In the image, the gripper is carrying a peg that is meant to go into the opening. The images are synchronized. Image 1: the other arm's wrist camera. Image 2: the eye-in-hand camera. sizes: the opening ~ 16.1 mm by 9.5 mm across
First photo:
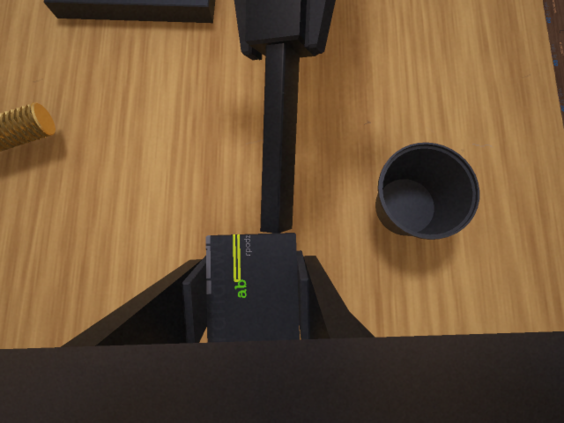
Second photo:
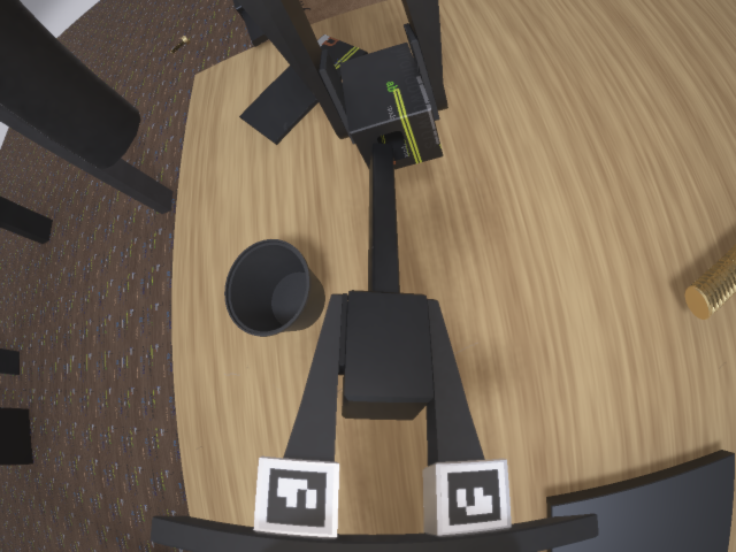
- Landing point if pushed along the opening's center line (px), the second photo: (380, 154)
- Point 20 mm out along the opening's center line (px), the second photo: (403, 189)
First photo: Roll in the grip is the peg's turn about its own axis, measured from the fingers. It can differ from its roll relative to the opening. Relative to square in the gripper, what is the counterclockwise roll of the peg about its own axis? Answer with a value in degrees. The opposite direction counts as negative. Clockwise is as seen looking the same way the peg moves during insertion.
0
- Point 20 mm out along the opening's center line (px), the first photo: (258, 181)
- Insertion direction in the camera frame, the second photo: [-0.12, -0.90, 0.41]
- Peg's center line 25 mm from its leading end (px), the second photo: (381, 205)
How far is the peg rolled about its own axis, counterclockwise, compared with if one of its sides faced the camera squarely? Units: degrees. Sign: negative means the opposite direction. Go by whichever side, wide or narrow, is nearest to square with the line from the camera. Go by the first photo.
-25
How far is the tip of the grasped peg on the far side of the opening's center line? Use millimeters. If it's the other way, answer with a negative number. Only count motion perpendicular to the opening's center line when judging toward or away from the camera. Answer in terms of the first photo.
2
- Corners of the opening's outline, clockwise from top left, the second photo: (375, 137), (401, 129), (410, 156), (387, 163)
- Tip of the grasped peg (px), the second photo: (380, 158)
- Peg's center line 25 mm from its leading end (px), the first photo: (279, 163)
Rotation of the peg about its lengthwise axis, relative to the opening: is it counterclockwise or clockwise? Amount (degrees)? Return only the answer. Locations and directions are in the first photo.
Clockwise, 24 degrees
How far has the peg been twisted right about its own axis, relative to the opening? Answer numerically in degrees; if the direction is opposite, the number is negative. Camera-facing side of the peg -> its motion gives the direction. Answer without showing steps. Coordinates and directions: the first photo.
-24
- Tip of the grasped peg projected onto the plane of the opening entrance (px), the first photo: (276, 234)
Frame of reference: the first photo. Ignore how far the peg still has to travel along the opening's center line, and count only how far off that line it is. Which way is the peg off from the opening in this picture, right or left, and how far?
Right, 6 mm
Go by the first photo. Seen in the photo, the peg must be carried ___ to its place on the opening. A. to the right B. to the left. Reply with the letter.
B
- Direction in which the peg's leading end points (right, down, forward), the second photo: [0.01, -0.82, 0.57]
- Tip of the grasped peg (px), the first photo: (276, 229)
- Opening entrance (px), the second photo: (394, 147)
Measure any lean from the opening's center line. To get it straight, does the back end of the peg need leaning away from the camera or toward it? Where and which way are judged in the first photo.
Away from the camera
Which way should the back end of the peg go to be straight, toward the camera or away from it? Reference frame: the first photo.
Away from the camera, by 12°.
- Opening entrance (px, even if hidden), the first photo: (260, 235)
